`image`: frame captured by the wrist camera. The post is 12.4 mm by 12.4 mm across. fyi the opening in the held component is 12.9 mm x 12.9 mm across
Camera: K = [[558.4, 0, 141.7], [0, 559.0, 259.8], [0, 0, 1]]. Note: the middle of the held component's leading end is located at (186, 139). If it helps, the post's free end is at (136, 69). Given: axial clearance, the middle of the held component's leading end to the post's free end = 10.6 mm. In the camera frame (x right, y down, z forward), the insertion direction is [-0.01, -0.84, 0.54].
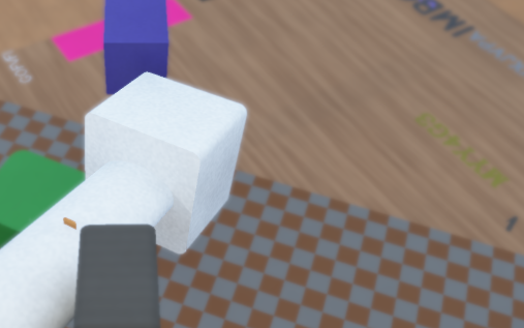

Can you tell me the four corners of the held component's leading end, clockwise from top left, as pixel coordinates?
(142, 69), (249, 106), (227, 203), (135, 165)

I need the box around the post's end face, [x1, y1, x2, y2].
[103, 42, 168, 94]

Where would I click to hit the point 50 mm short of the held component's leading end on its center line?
(25, 293)

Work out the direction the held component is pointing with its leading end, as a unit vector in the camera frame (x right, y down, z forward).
[0.52, -0.58, 0.63]

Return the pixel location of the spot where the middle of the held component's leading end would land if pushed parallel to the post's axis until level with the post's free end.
(183, 102)

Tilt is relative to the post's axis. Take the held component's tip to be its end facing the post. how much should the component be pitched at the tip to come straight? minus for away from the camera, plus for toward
+17°

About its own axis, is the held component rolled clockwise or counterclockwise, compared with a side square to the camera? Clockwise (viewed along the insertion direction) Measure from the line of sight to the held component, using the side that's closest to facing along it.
counterclockwise

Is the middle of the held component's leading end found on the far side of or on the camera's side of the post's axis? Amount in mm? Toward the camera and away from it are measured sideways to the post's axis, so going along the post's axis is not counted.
far side, 9 mm

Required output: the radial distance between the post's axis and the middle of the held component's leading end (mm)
13 mm
